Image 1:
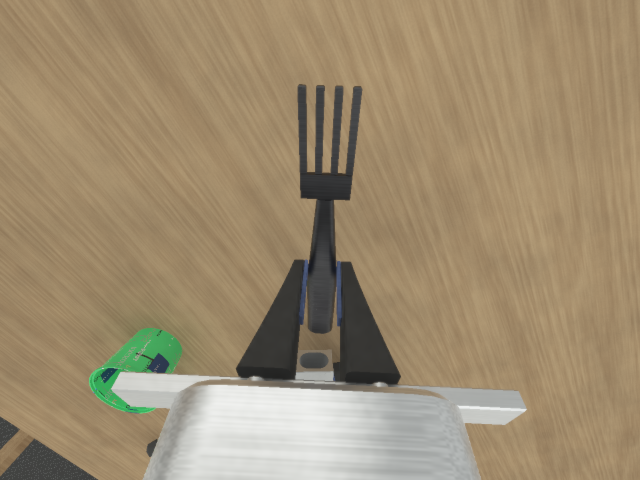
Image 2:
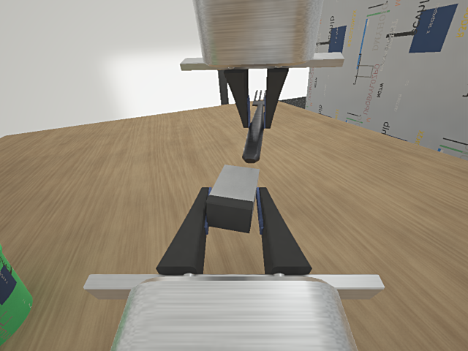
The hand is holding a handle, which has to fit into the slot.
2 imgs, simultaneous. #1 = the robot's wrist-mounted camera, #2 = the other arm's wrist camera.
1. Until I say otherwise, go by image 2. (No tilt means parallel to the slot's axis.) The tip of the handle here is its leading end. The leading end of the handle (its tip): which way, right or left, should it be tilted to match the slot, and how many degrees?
Left, 3.9°

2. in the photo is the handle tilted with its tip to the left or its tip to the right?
right

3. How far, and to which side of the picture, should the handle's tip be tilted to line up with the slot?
3.9° to the left

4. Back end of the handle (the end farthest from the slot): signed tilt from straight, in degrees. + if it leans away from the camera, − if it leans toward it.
-15.0°

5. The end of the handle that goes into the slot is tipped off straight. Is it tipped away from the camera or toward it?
away

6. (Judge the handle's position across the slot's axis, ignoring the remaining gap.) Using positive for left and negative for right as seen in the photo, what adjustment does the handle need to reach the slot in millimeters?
+2.8 mm

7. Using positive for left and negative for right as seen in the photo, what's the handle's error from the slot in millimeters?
-2.8 mm
